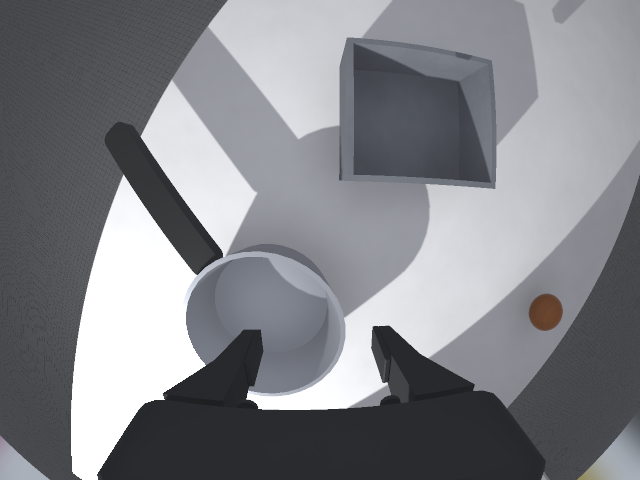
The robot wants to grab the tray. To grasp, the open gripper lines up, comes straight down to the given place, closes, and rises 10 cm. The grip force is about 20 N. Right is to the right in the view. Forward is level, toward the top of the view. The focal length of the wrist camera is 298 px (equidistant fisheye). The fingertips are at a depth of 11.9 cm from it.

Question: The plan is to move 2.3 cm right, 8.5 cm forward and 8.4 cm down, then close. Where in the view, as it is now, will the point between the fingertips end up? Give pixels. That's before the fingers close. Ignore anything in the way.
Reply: (350, 148)

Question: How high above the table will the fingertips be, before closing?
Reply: 4.5 cm

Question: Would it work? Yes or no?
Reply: Yes

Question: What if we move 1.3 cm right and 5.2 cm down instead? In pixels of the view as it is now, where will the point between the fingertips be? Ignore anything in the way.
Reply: (338, 292)

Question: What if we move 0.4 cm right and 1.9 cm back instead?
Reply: (326, 374)

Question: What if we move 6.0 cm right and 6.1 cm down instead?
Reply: (410, 285)

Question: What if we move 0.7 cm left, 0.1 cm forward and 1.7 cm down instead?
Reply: (302, 319)
